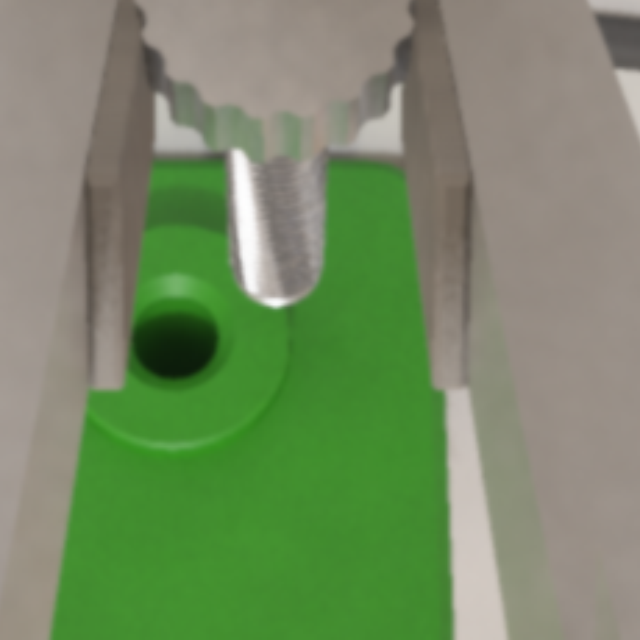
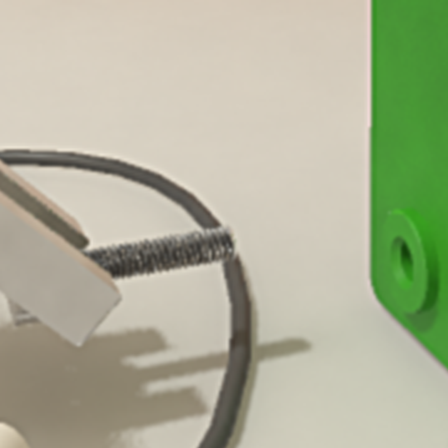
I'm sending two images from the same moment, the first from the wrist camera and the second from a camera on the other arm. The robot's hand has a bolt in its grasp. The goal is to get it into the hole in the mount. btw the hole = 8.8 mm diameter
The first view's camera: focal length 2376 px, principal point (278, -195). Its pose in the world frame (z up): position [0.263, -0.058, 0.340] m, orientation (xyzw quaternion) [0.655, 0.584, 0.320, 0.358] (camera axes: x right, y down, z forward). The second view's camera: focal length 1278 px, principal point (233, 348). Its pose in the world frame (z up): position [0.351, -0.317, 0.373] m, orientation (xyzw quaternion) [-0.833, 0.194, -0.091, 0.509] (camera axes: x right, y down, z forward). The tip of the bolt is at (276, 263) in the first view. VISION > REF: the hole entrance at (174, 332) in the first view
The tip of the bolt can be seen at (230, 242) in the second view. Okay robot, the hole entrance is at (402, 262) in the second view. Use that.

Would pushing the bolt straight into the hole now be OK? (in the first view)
No. Shift the bolt 9.7 mm to the left and 7.8 mm away from the viewer. Then push it straight in.
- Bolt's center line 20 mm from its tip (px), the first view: (276, 166)
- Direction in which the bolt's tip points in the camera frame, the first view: [0.00, 0.54, 0.84]
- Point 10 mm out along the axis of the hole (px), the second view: (360, 270)
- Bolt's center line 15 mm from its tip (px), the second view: (164, 254)
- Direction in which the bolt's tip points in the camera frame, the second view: [0.95, -0.18, 0.26]
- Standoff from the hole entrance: 36.2 mm
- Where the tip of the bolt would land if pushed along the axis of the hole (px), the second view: (383, 216)
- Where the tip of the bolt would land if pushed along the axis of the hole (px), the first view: (276, 402)
